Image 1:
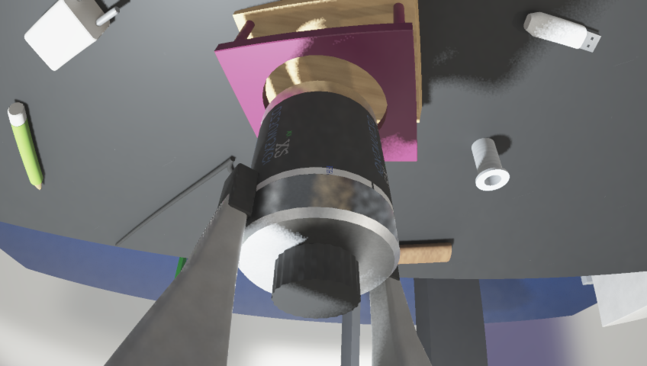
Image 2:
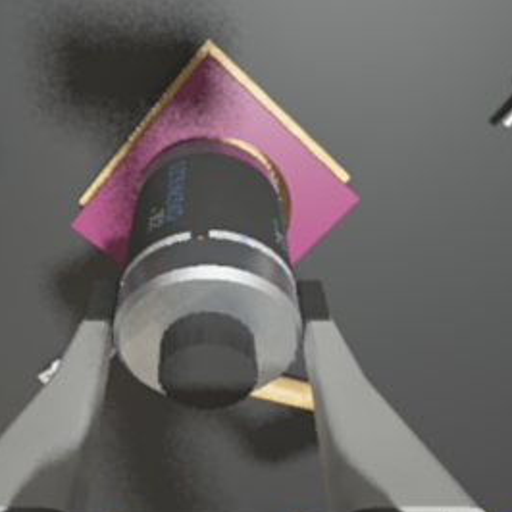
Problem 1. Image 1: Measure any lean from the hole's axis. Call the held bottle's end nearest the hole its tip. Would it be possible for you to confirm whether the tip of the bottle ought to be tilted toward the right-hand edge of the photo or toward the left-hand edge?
It ought to be tilted toward the right-hand edge.
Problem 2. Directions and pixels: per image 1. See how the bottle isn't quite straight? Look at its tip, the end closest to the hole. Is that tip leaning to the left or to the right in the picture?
Left
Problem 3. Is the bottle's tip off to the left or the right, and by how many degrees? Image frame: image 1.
The left, 6.5°
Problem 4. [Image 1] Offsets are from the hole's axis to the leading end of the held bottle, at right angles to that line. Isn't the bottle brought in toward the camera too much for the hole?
No
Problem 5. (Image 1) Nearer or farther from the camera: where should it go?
nearer
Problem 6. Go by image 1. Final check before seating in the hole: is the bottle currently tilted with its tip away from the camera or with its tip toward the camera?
It is tilted with its tip 12.8° away from the camera.
